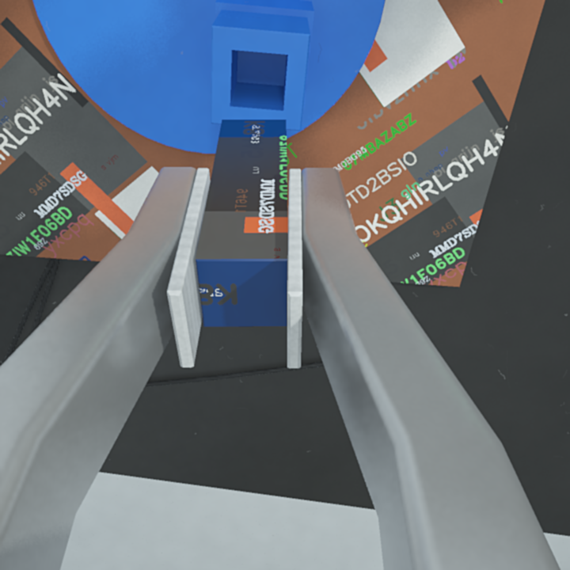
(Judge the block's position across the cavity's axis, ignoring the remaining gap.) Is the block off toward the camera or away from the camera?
away from the camera

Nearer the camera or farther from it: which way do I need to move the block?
Nearer the camera.

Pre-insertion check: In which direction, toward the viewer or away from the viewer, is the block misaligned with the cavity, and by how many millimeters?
Away from the viewer, 6 mm

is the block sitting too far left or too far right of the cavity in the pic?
too far right

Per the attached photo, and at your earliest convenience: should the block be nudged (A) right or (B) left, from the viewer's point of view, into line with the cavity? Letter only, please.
B

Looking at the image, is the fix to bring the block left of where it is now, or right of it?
The fix is to bring it left.

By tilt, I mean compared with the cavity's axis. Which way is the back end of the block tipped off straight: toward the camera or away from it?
The back end is tipped away from the camera.

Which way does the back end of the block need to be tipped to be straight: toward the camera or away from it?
The back end needs to be tipped toward the camera.

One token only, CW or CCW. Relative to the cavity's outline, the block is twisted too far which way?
CCW

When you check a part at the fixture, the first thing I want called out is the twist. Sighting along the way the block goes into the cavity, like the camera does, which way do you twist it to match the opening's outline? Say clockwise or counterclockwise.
clockwise

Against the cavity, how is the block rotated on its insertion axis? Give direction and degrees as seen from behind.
Anticlockwise 5°
